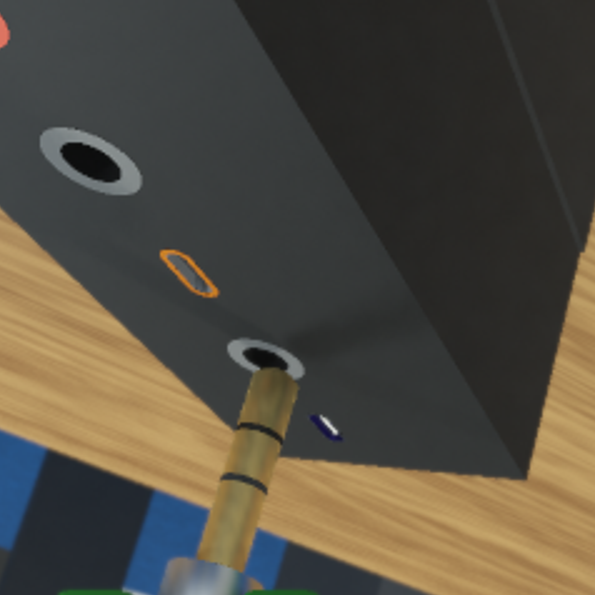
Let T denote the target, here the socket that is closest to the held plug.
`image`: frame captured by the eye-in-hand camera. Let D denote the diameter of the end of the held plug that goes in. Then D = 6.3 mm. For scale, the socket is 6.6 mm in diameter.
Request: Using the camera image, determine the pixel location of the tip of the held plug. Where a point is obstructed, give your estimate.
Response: [277, 375]
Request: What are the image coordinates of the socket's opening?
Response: [265, 359]
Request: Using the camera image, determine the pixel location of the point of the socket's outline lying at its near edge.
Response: [268, 350]
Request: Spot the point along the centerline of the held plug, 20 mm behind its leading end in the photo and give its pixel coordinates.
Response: [237, 507]
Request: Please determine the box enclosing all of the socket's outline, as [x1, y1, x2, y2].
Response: [243, 347, 288, 371]
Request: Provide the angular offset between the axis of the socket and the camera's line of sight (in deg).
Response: 66
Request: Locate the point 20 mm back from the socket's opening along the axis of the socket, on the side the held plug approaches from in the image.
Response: [225, 488]
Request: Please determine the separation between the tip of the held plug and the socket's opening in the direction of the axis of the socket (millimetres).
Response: 3.3
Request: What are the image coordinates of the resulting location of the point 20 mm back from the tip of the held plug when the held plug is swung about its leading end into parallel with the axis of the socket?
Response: [237, 508]
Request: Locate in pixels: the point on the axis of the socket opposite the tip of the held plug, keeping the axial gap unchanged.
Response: [259, 380]
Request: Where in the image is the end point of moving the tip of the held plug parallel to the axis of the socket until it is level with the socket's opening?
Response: [284, 354]
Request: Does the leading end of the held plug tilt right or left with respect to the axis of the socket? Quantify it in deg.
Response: 0°
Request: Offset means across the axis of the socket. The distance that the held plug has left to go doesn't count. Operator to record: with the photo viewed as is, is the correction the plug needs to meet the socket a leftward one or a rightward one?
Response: Leftward
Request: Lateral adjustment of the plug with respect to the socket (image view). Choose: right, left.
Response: Left
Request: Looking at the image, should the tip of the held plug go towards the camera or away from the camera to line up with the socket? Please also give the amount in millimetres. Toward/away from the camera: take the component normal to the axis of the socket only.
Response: 3.6 mm away
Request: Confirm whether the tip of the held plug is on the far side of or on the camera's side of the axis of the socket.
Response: camera's side
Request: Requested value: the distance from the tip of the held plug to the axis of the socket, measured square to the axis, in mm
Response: 4.2
